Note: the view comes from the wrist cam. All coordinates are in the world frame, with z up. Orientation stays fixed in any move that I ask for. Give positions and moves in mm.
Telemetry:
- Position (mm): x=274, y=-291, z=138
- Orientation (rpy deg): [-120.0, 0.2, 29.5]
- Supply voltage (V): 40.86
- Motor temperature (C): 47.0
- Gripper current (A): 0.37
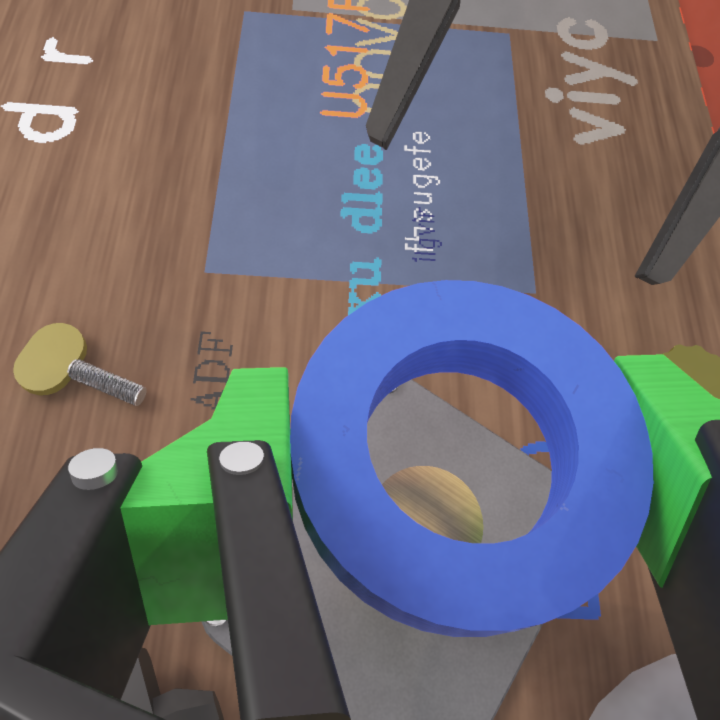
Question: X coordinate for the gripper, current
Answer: 274
